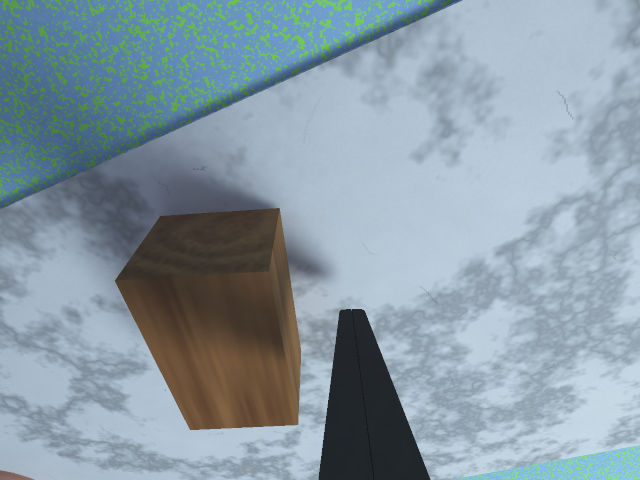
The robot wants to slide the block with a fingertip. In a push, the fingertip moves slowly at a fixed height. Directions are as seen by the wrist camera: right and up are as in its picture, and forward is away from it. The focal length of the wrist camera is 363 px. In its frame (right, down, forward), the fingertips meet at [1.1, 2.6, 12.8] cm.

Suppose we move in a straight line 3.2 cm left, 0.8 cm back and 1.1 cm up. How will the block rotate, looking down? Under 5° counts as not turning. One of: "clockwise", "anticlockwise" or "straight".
anticlockwise
